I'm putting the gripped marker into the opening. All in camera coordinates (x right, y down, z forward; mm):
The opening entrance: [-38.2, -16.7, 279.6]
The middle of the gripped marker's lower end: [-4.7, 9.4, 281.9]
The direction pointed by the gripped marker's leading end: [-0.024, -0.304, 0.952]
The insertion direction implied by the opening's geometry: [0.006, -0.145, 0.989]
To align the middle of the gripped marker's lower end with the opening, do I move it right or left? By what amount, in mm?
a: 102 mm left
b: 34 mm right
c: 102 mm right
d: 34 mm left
d

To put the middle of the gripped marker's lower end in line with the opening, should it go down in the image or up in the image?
up

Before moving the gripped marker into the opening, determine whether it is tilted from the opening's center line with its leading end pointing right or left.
left

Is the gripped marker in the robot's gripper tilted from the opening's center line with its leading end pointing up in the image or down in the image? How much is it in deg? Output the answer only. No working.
9.4 deg up
